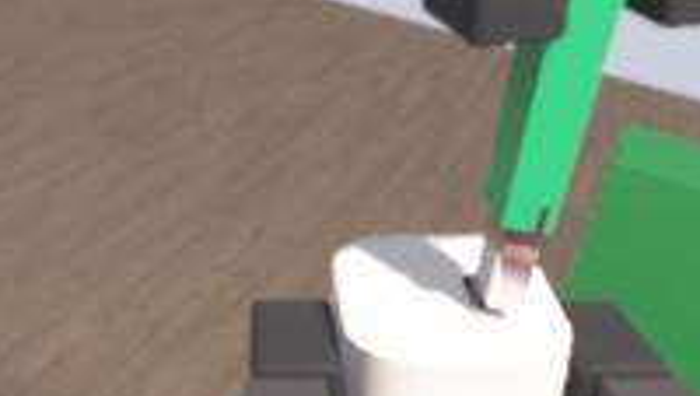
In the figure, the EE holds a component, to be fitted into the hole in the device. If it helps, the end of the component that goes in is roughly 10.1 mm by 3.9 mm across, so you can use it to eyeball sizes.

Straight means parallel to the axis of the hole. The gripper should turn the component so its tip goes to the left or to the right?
So the tip goes to the right.
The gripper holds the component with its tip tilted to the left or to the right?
The tip is tilted to the left.
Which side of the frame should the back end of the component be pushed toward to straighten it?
Left
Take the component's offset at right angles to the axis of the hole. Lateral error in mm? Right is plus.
0.9 mm
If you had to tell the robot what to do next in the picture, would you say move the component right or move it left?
I'd say move it left.
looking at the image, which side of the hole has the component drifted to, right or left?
right
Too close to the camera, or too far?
Too close.
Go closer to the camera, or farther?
Farther.
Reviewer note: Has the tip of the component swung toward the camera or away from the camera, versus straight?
The tip has swung 3° toward the camera.
